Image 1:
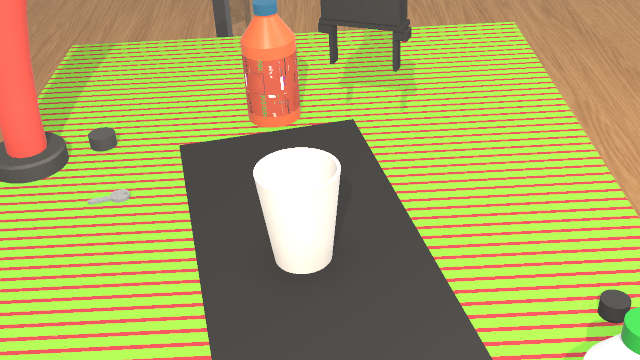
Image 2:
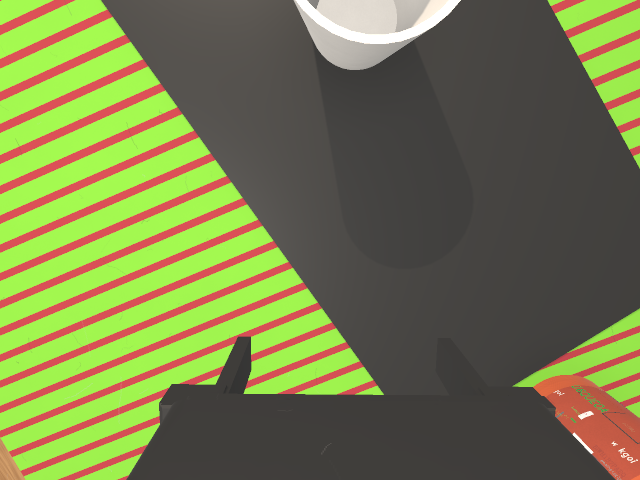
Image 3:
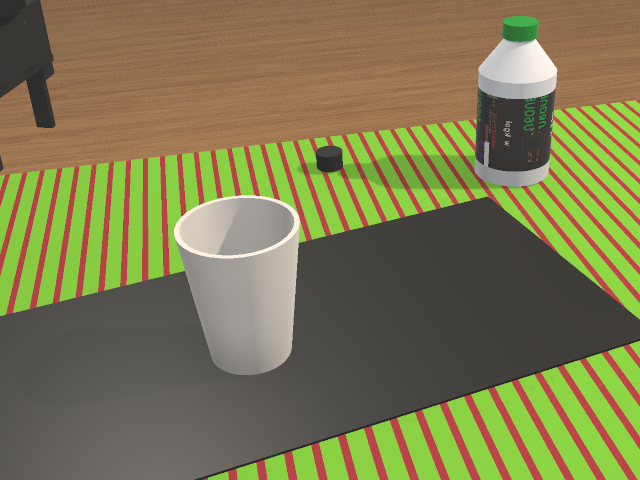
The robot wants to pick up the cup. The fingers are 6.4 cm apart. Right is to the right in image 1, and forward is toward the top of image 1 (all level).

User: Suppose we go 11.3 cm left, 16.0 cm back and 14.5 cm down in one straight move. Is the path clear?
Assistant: No
